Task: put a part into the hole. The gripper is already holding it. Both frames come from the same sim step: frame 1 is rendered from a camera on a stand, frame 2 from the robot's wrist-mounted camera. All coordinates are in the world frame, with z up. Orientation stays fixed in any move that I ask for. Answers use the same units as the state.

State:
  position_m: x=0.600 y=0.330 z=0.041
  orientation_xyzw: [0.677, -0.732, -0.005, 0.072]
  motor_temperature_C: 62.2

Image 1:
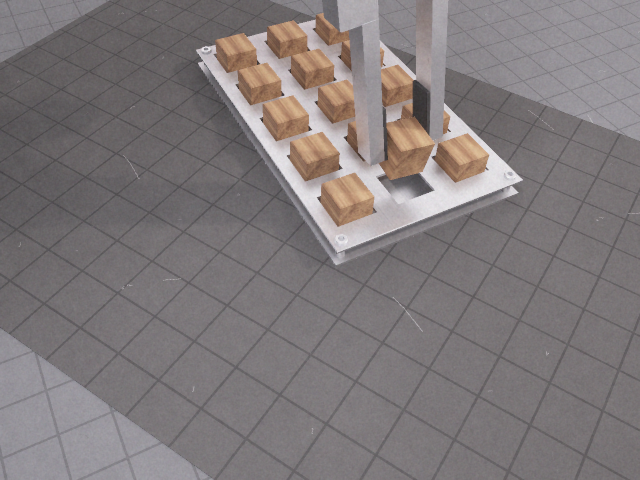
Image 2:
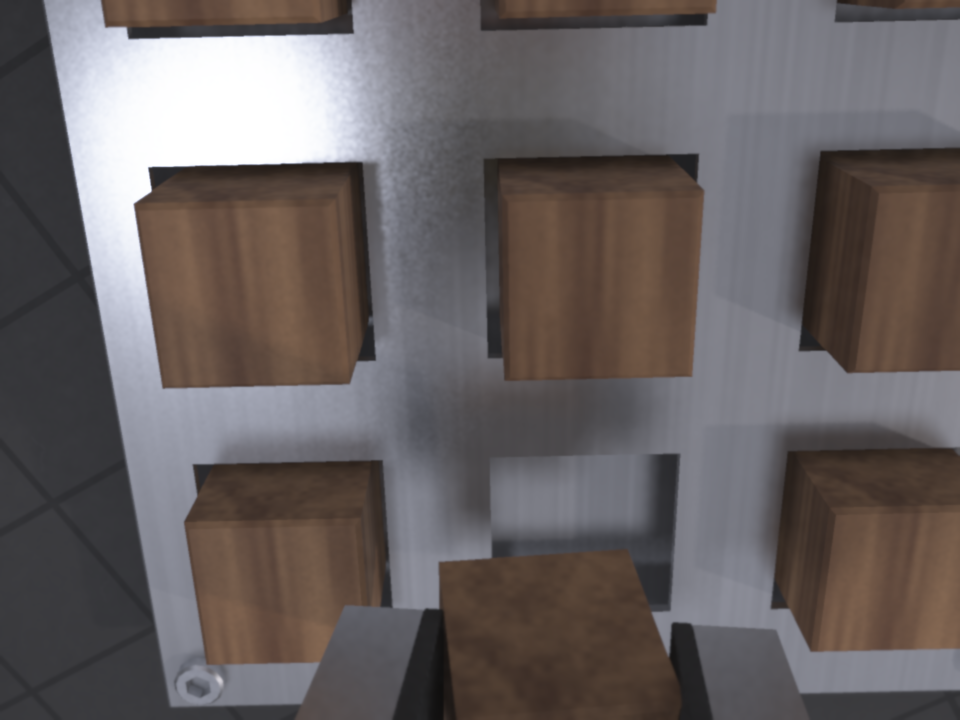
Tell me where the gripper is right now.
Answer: x=0.600 y=0.330 z=0.041
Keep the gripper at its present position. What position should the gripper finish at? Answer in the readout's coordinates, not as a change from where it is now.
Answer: x=0.600 y=0.330 z=0.041
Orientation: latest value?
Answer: [0.677, -0.732, -0.005, 0.072]
